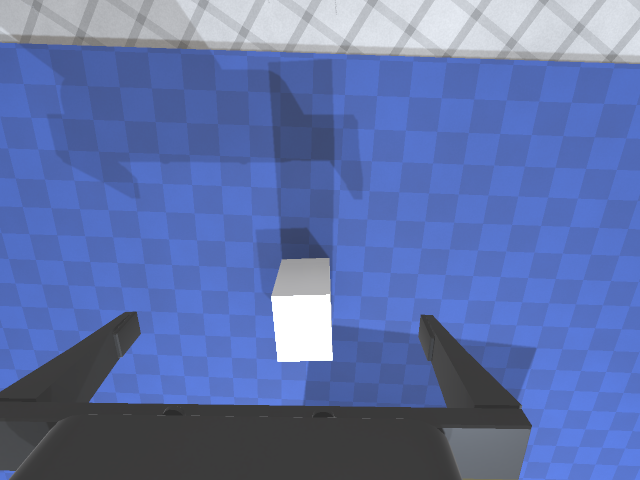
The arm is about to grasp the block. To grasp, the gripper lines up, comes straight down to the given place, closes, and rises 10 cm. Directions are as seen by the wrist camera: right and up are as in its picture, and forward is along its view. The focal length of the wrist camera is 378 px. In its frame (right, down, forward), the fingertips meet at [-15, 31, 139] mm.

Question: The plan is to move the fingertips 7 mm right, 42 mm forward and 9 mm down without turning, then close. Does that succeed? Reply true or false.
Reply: true
